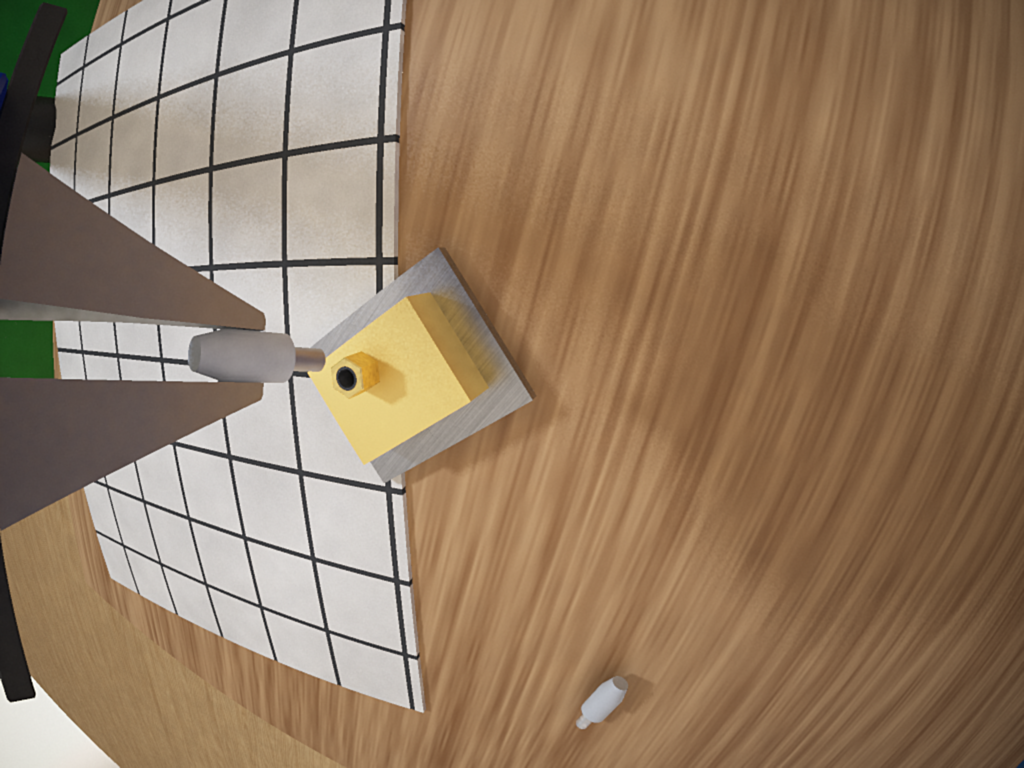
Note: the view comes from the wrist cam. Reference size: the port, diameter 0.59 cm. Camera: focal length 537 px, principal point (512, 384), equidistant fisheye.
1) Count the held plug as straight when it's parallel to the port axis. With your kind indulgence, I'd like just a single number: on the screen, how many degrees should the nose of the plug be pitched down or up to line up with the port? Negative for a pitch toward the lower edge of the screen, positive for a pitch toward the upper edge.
+18°

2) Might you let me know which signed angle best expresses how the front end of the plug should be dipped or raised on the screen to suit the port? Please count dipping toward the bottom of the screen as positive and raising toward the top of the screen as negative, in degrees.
-18°

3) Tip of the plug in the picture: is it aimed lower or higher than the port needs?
lower

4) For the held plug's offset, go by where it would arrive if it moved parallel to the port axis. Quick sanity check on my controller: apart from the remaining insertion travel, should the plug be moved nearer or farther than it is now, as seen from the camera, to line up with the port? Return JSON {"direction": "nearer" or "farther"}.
{"direction": "farther"}

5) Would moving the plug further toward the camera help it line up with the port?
No

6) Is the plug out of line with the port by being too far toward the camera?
Yes

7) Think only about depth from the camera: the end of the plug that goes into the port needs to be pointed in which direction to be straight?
Away from the camera

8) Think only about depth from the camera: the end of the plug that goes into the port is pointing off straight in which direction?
Toward the camera

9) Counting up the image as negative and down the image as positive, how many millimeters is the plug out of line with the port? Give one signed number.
-6.8 mm
